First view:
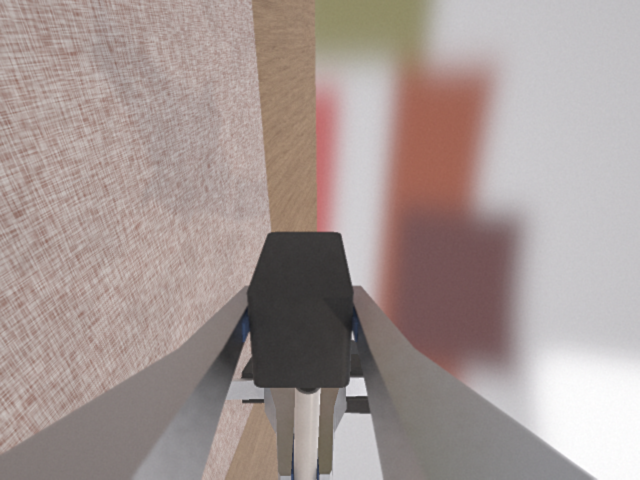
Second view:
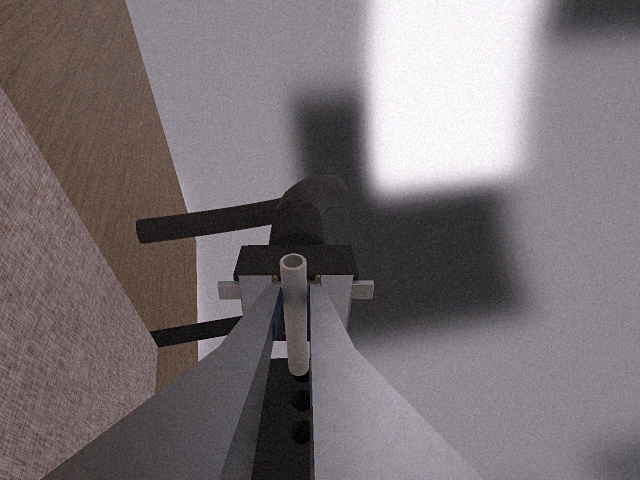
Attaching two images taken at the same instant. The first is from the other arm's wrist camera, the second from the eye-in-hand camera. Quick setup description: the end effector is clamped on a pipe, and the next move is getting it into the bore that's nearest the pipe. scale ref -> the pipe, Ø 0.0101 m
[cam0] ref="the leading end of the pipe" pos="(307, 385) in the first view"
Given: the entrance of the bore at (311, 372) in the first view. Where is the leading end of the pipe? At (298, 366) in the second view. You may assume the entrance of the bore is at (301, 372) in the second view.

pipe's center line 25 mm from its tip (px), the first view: (306, 432)
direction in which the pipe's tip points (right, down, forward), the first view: [0.03, -0.94, -0.34]
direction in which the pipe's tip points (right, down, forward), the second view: [0.01, 0.80, 0.60]
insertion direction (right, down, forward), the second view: [-0.02, 0.79, 0.62]
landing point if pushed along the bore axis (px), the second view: (298, 375)
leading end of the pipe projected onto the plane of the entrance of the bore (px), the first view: (307, 370)
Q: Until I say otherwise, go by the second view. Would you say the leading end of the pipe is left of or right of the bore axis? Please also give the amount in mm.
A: 1.5 mm left
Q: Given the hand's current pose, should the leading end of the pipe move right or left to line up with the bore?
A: right
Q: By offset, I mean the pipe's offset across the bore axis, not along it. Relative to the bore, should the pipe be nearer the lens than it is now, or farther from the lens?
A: Farther
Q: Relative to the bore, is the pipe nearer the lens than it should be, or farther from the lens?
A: Nearer
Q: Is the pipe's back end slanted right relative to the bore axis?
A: no
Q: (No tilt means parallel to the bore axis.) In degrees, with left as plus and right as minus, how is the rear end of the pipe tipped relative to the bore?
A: +2°
